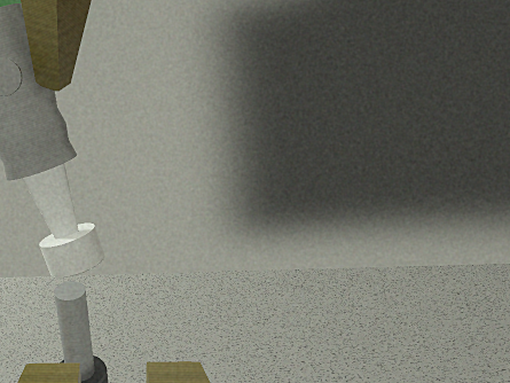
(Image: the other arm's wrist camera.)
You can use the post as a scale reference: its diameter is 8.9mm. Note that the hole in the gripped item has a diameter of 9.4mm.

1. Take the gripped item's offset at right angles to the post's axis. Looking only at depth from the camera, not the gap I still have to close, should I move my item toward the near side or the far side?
Toward the far side.
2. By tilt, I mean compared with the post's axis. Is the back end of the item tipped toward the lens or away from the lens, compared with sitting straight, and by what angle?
Away from the lens, 17°
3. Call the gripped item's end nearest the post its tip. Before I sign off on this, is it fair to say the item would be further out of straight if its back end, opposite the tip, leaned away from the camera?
Yes
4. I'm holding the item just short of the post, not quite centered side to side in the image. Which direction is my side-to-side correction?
Leftward.
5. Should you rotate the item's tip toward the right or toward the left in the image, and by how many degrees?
Toward the left, 13°
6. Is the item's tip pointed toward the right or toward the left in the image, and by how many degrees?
Toward the right, 13°
